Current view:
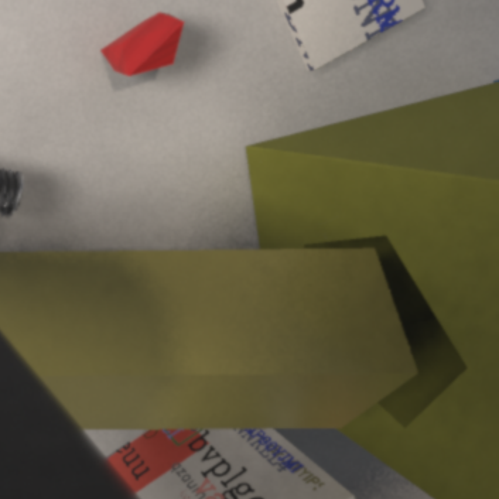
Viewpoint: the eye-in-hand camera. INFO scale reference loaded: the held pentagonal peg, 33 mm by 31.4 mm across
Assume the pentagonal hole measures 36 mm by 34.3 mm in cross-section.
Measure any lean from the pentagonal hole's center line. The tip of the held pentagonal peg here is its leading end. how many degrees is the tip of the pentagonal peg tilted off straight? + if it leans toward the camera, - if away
-8°

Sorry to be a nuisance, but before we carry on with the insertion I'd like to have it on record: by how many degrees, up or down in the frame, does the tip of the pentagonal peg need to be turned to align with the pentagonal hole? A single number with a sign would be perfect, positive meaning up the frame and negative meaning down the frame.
+12°

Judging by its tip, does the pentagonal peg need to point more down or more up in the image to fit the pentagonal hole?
up
